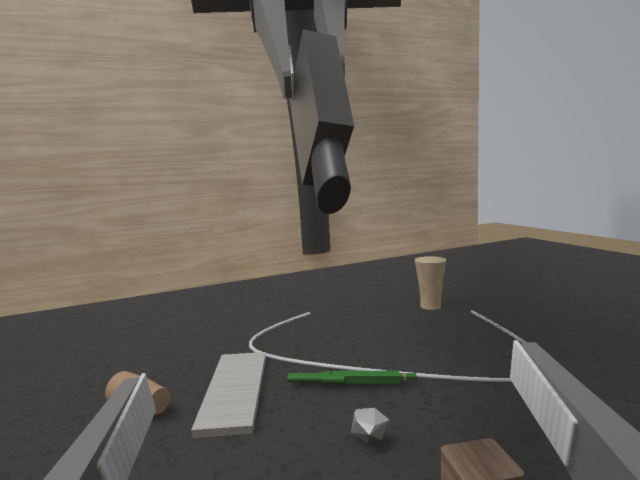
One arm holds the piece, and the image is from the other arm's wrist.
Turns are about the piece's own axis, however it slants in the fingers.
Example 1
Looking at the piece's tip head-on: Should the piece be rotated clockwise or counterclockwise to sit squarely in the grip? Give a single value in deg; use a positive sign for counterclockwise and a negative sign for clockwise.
13

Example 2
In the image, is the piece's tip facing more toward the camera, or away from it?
Toward

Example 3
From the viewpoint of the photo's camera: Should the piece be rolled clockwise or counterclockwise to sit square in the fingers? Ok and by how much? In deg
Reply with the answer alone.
Counterclockwise, 13°
